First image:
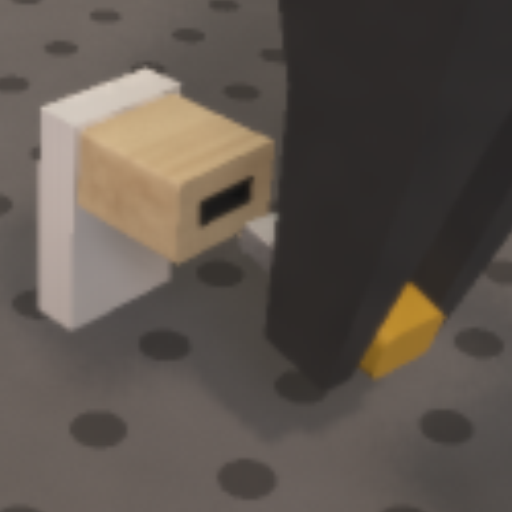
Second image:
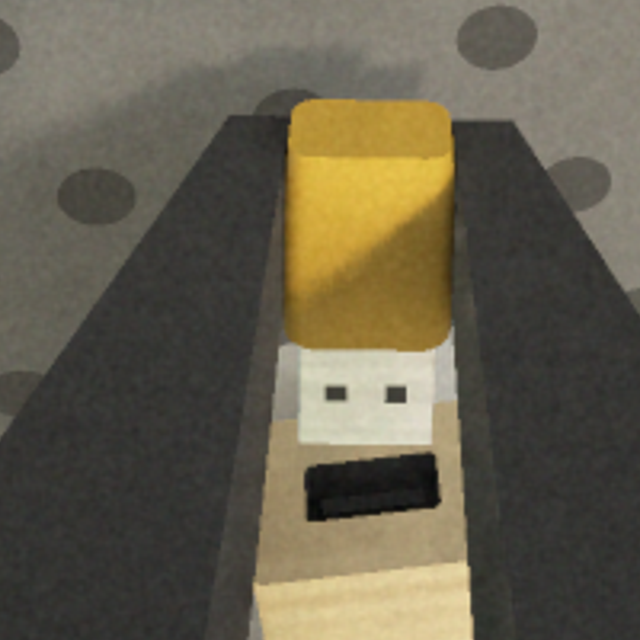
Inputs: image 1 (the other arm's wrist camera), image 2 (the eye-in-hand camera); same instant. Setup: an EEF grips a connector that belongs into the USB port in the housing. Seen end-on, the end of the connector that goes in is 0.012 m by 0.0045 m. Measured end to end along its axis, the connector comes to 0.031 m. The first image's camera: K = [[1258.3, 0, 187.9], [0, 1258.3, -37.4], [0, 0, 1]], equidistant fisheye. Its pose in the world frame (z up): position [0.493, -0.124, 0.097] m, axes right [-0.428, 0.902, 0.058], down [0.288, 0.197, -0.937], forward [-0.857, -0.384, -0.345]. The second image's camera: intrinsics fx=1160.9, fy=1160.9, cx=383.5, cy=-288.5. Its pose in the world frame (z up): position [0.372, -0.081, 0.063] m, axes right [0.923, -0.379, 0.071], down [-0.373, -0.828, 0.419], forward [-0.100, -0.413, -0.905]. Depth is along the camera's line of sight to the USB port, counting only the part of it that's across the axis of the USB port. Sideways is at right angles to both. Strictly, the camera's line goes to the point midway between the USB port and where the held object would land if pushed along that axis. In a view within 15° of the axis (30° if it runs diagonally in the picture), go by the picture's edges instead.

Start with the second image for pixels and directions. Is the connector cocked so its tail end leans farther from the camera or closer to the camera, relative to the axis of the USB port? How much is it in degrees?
11 deg farther

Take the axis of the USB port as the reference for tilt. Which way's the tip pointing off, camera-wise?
Toward the camera.

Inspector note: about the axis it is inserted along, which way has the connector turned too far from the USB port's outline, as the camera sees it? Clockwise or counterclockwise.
clockwise

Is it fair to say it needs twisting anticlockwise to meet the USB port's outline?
Yes

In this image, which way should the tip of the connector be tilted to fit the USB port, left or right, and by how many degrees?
Right, 6 degrees

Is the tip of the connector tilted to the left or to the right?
The tip is tilted to the left.
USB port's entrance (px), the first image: (226, 201)
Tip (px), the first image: (268, 223)
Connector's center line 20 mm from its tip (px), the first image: (357, 301)
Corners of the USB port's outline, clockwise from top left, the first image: (199, 201), (253, 174), (251, 202), (197, 229)
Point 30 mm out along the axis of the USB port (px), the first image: (377, 279)
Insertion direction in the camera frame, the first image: [-0.72, -0.28, 0.63]
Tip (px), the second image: (365, 425)
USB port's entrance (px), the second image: (371, 486)
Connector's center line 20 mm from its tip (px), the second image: (368, 237)
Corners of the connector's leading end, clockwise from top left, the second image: (301, 404), (430, 406), (431, 447), (298, 445)
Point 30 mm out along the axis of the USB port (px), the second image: (345, 264)
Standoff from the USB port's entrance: 9 mm
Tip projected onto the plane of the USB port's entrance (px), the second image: (372, 486)
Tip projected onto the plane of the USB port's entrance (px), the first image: (225, 201)
